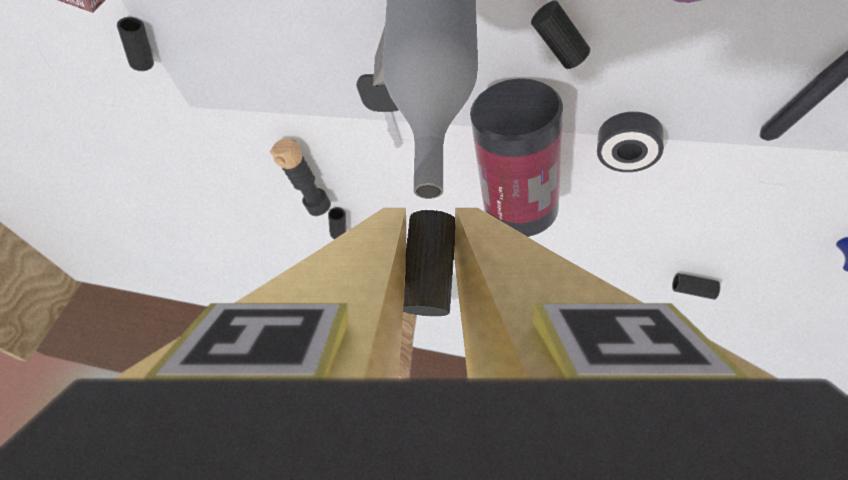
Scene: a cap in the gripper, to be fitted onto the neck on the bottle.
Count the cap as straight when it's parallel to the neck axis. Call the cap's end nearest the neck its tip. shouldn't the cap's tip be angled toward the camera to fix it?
no

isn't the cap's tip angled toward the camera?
yes

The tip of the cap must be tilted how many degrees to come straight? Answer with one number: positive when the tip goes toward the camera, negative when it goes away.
-6.0°

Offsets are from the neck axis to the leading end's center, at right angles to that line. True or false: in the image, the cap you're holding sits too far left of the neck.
False

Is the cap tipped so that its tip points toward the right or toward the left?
Its tip points toward the right.

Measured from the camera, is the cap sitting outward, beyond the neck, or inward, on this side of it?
Inward

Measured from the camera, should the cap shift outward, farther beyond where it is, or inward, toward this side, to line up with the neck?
Outward
